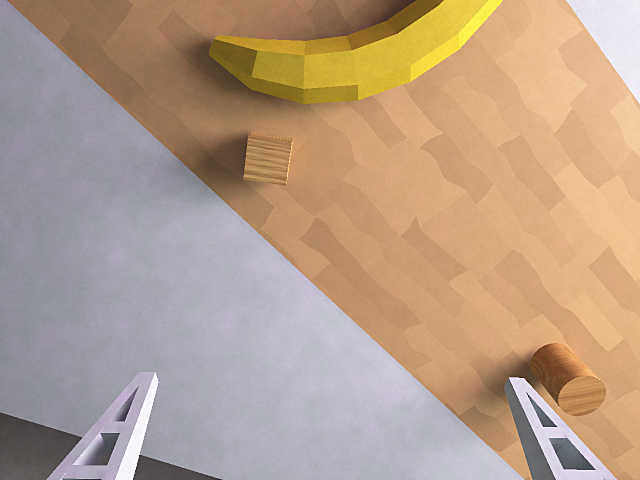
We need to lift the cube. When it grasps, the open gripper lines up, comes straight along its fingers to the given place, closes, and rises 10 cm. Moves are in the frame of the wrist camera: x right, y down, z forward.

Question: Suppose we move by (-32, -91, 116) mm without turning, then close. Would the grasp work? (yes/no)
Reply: yes

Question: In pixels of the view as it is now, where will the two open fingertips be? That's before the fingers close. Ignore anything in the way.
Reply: (173, 152) and (366, 158)

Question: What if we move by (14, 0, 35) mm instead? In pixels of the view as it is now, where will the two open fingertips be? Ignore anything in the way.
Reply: (226, 349) and (505, 354)

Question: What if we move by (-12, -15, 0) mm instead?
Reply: (118, 327) and (469, 333)
